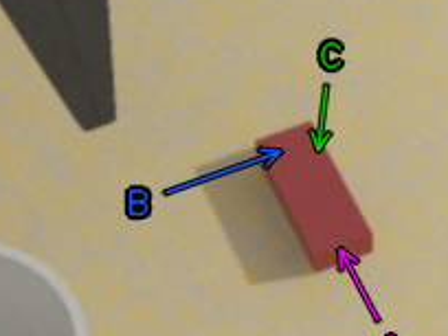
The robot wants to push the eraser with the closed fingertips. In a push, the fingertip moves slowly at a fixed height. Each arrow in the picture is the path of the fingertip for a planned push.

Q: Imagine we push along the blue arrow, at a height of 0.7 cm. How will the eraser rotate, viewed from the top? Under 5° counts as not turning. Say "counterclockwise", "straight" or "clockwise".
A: clockwise
